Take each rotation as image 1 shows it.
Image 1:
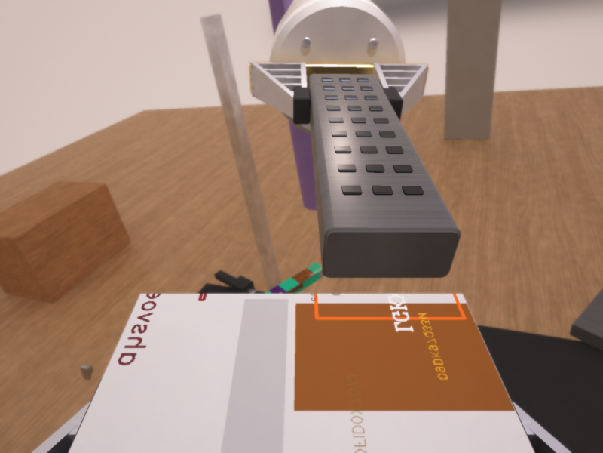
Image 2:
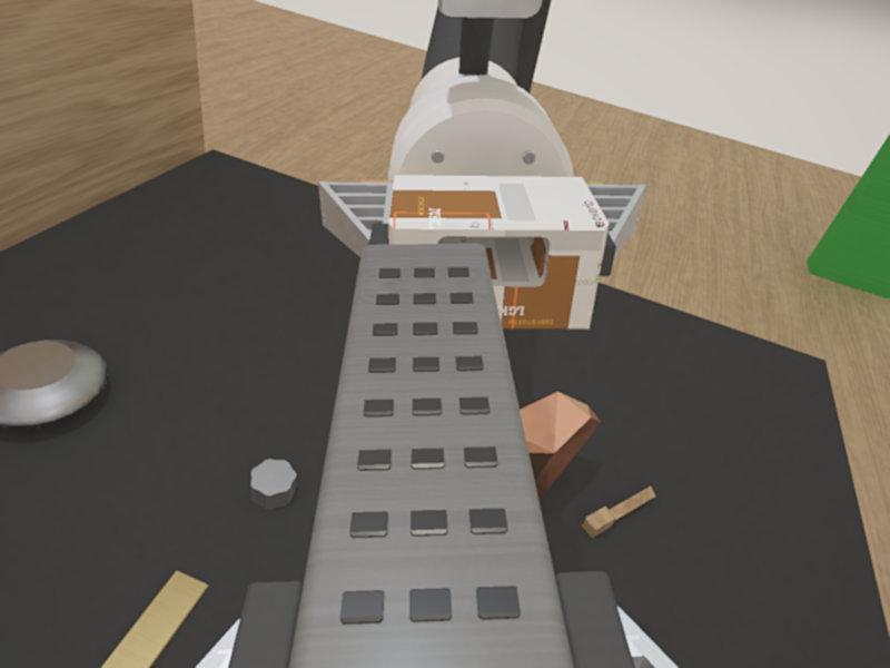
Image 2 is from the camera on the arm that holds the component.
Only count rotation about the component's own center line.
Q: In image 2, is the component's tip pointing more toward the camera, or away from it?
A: Away
